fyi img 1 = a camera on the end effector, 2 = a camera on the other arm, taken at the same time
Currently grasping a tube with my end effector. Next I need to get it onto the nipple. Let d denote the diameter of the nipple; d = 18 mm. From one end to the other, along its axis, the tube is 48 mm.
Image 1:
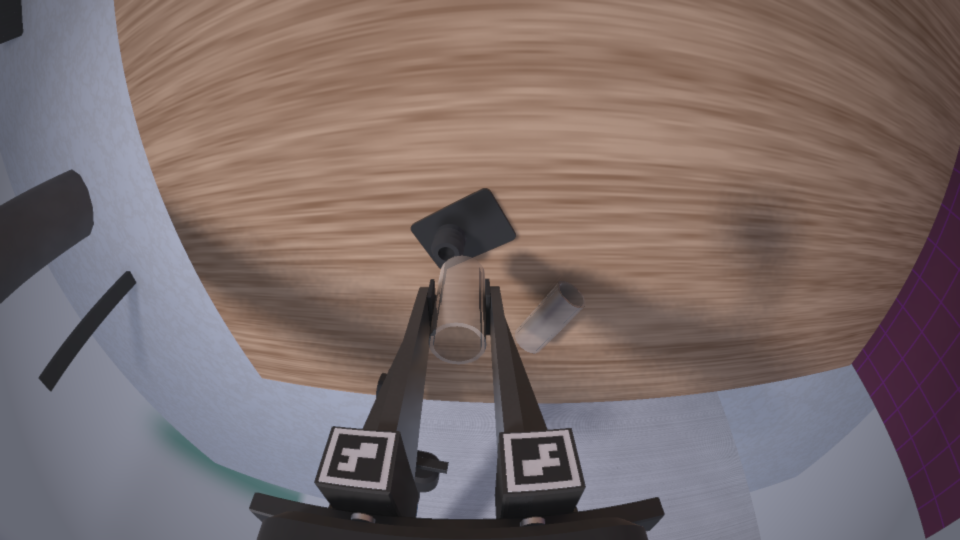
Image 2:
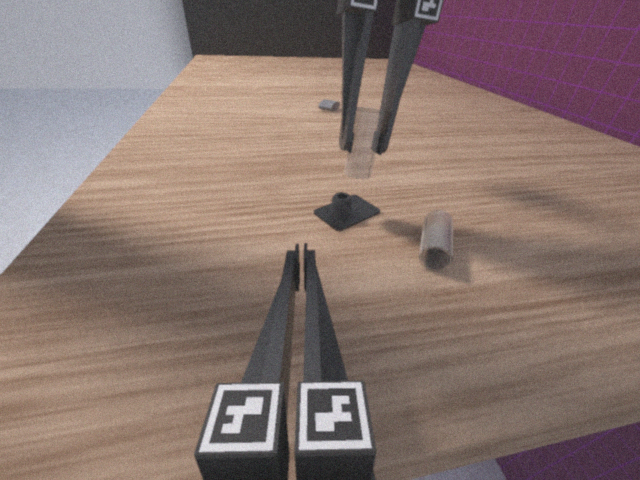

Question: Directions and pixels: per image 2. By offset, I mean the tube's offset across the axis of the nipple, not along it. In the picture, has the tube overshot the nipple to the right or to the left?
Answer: It has overshot to the right.
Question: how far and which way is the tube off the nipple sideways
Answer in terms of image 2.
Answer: 10.1 mm right
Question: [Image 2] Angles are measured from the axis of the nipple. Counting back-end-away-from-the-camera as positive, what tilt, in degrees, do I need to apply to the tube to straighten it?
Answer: -6 degrees
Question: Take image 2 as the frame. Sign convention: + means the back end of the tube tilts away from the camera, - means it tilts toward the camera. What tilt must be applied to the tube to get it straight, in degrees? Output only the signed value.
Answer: -6
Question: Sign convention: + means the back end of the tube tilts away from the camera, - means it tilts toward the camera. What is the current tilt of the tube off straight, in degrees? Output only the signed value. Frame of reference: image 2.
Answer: +6
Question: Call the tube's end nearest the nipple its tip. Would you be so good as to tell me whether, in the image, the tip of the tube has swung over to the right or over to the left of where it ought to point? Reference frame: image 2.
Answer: It has swung 3° over to the left.
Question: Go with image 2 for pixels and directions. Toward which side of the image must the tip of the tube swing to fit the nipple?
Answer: Right
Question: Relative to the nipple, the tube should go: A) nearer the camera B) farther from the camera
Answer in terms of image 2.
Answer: A
